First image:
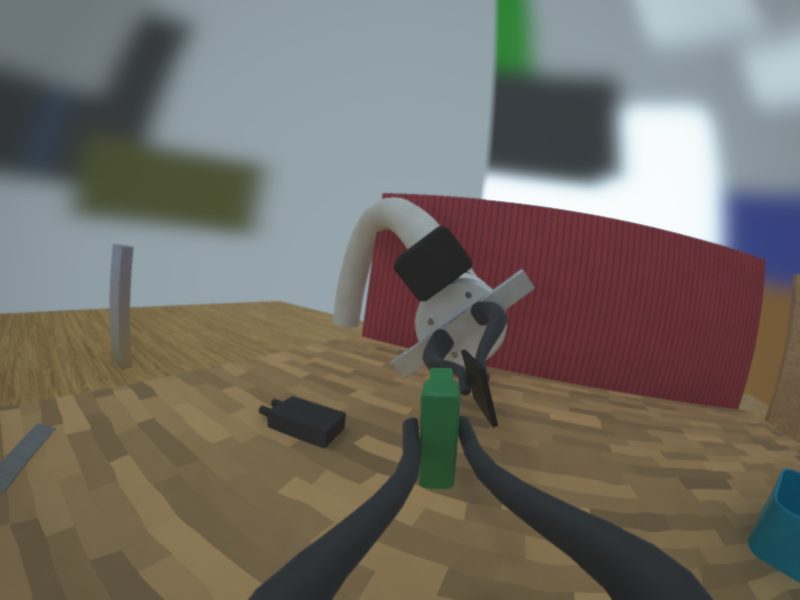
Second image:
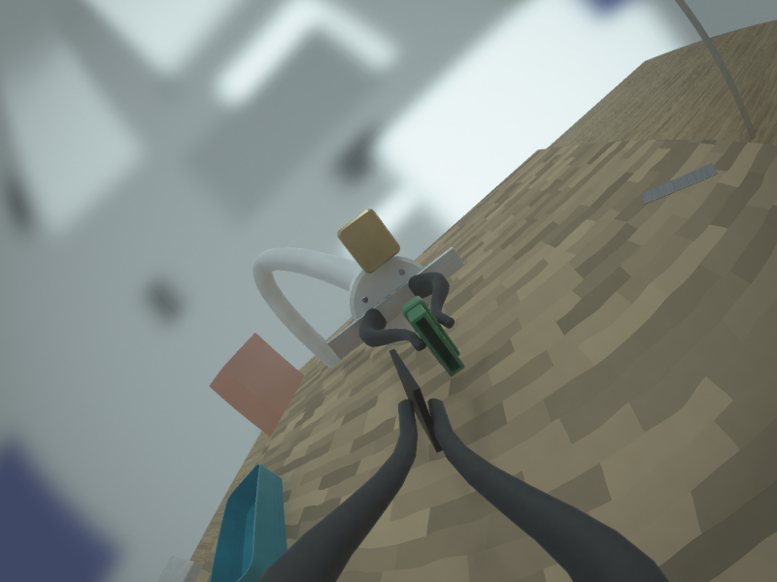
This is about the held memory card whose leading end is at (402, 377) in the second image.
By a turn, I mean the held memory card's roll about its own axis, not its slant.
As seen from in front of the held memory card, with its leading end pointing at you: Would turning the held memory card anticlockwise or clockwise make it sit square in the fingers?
Anticlockwise
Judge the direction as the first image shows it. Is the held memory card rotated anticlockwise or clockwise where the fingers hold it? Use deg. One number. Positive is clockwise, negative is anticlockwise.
20
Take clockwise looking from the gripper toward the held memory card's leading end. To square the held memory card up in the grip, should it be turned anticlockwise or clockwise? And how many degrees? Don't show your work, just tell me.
Clockwise, 20°
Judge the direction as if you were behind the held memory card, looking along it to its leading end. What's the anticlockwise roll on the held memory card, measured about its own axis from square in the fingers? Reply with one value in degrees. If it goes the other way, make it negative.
20
